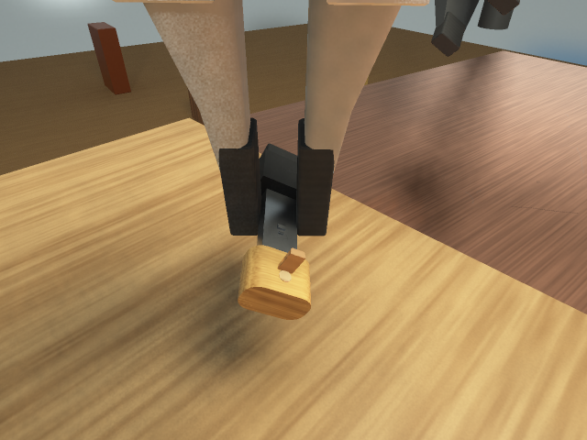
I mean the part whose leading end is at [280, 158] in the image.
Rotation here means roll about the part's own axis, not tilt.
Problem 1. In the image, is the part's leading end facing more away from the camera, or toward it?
Away
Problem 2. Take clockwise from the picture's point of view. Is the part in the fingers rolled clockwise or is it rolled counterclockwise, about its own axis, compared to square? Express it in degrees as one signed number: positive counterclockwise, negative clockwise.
-27.4
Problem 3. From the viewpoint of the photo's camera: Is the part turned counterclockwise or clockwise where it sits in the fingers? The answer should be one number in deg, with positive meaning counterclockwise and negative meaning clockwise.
-27.4
